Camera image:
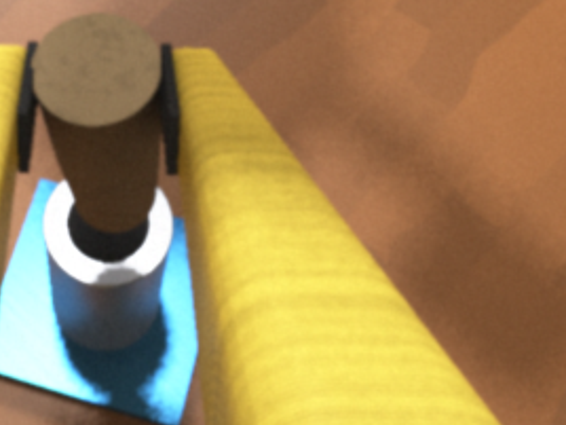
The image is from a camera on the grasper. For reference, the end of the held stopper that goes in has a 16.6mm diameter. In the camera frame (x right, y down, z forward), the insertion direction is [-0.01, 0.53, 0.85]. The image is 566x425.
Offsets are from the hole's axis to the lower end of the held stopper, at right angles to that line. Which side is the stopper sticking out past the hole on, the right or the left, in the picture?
right
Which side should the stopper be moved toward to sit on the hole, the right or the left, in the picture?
left
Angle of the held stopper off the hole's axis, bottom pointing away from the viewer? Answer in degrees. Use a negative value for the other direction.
-1
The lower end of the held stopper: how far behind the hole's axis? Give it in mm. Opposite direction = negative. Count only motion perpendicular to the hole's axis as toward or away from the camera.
-7.4
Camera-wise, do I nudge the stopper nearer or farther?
farther
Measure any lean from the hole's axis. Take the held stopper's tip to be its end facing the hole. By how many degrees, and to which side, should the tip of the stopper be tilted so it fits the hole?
5° to the left
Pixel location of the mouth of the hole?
[108, 222]
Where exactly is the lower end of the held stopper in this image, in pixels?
[115, 192]
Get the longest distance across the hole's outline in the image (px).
85
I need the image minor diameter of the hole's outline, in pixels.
80
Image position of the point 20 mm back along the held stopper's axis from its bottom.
[106, 139]
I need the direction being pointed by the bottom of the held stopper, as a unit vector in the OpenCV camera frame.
[0.07, 0.54, 0.84]
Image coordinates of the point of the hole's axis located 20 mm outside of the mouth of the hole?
[109, 182]
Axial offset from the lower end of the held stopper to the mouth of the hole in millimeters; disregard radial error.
33.2 mm
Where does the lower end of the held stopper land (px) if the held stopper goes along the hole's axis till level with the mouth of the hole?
[111, 259]
